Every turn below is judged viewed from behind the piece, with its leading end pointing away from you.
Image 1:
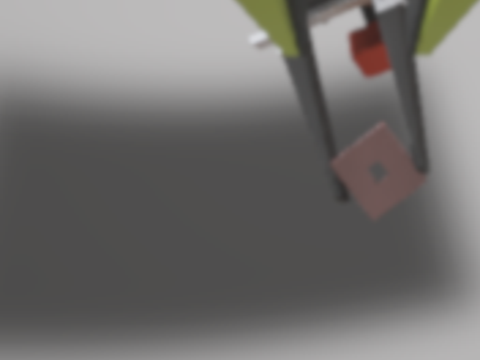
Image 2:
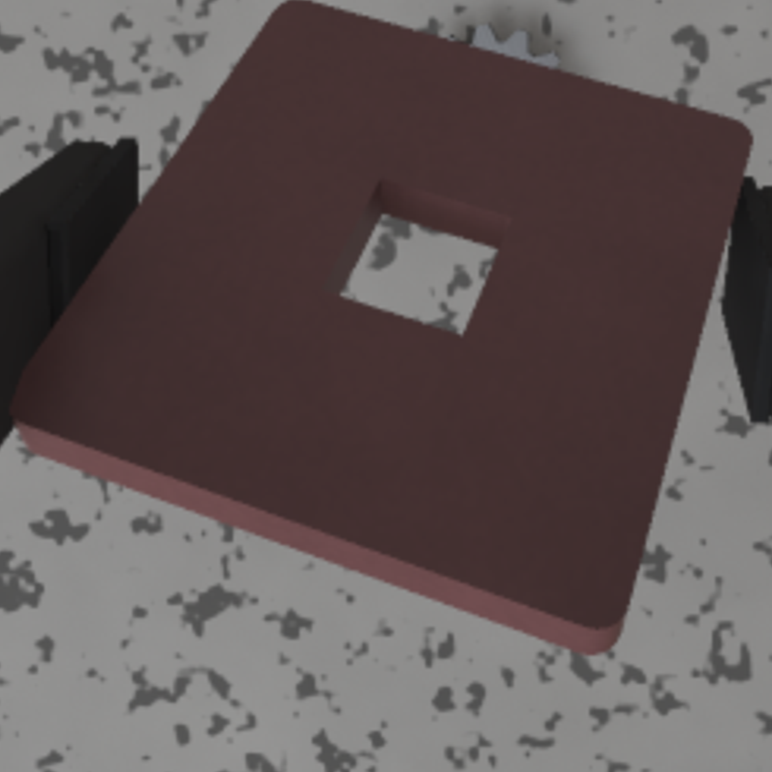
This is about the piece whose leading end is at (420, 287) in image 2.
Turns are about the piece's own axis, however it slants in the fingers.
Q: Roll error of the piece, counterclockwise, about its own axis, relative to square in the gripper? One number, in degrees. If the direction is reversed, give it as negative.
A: -16

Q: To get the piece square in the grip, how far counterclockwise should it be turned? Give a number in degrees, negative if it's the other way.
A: 16

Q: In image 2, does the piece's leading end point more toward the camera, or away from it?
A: Away
